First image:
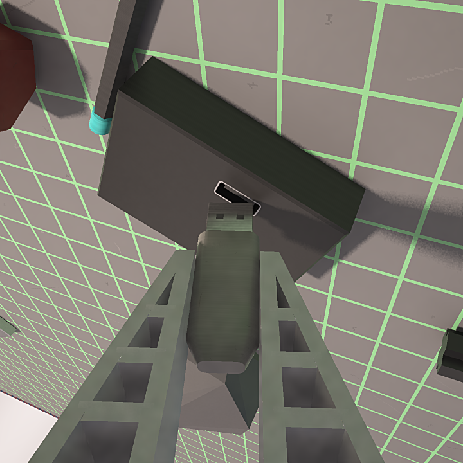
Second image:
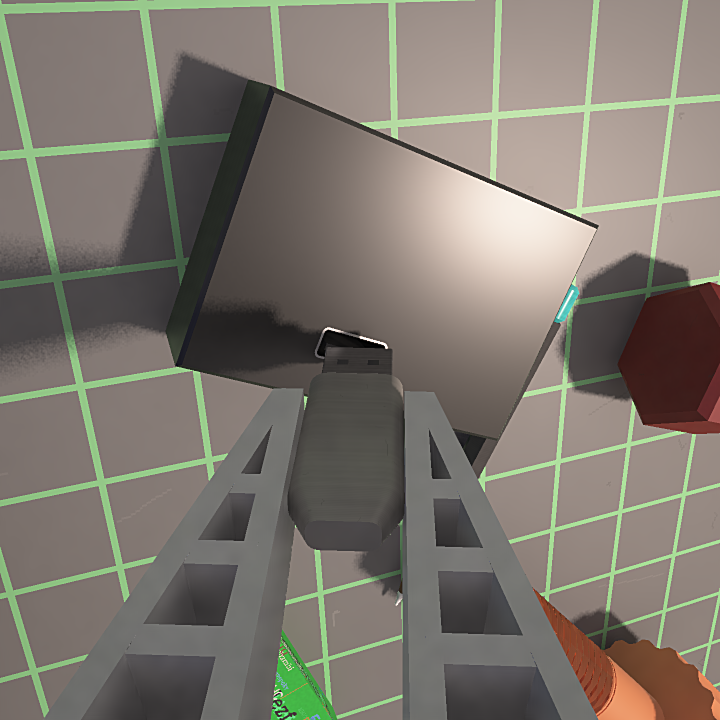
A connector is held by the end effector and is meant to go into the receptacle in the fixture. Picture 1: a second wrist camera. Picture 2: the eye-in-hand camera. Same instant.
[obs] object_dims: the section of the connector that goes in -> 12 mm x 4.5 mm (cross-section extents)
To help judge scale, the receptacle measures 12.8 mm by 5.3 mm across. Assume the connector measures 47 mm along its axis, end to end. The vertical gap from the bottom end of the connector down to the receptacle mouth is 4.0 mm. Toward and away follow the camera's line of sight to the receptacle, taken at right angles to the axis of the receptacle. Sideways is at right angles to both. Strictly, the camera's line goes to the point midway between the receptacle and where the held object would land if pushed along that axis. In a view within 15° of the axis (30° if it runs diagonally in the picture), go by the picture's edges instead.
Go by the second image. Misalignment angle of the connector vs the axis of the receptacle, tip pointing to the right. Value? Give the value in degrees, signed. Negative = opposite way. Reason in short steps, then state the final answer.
Tip at (359, 358)
30 mm back along its center line: (350, 454)
If it were straight, that would be at (425, 436)
The difference has a component of 70.9 px to the left
At about 6.52 px/mm, that's 70.9 / 6.52 = 10.9 mm
Its back end leans asin(10.9 / 30) = 21° that way, so its tip points to the right
=> 21

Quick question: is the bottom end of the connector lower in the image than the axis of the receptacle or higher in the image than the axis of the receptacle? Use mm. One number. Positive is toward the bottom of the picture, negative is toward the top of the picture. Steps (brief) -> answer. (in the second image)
Tip at (359, 358), receptacle at (351, 350)
Gap along the axis ≈ 4.0 mm
Pushed straight in, it lands at (352, 350)
Its miss has a component of 0.2 px toward the bottom of the picture
Scale that way ≈ 4.95 px/mm
Offset = 0.2 / 4.95 = 0.0 mm
=> 0.0

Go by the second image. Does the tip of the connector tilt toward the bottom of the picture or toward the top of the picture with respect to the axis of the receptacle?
up

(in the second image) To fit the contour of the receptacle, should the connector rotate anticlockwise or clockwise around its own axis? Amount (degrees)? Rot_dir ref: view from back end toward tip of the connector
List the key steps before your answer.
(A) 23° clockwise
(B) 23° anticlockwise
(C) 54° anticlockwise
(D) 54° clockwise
Across its tip, its midline runs from (326, 357) to (392, 359)
Matched to the receptacle, that would run from (328, 346) to (389, 370)
So it's rolled about 23° anticlockwise
=> A
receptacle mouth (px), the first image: (237, 198)
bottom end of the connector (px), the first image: (231, 208)
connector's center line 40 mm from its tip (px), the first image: (223, 335)
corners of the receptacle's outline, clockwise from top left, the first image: (220, 181), (260, 205), (253, 215), (214, 191)
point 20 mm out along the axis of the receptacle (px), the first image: (206, 251)
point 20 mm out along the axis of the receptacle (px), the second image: (390, 395)
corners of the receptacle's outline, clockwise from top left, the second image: (325, 328), (386, 345), (376, 370), (315, 354)
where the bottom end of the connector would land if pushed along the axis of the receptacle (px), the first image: (236, 198)
